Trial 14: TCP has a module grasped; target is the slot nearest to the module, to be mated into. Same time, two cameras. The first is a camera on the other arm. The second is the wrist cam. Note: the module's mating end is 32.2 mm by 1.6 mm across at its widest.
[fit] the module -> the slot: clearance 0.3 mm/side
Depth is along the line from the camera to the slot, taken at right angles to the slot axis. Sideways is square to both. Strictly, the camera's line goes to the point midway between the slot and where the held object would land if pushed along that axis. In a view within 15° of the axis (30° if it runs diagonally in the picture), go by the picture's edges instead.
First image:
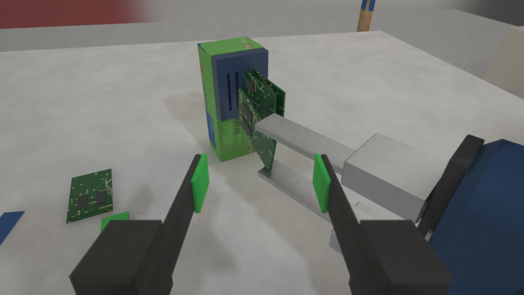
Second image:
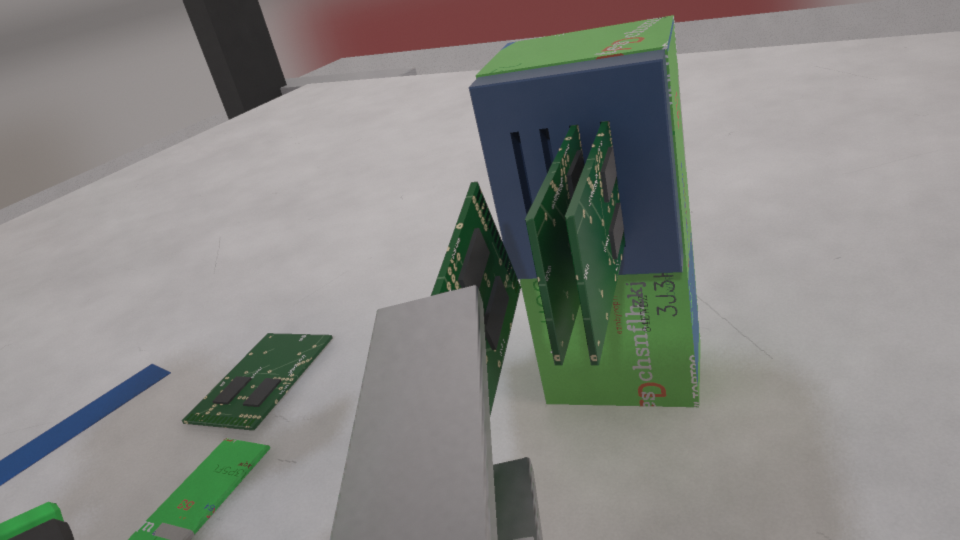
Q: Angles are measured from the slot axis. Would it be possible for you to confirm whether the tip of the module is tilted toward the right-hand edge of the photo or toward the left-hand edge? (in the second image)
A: It is tilted toward the left-hand edge.
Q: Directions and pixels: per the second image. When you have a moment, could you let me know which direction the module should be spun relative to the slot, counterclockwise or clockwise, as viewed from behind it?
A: Clockwise
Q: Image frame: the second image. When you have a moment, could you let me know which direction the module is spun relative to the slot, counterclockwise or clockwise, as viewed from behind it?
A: Counterclockwise
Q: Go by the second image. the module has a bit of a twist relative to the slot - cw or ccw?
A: ccw
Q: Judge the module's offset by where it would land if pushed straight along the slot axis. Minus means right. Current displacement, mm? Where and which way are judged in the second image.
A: 1.3 mm
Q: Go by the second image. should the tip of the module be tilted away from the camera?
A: yes
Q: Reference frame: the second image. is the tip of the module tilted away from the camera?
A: no
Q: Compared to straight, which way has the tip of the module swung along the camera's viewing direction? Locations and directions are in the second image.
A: Toward the camera
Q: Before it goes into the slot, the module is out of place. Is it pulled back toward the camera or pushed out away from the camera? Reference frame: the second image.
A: Pushed out
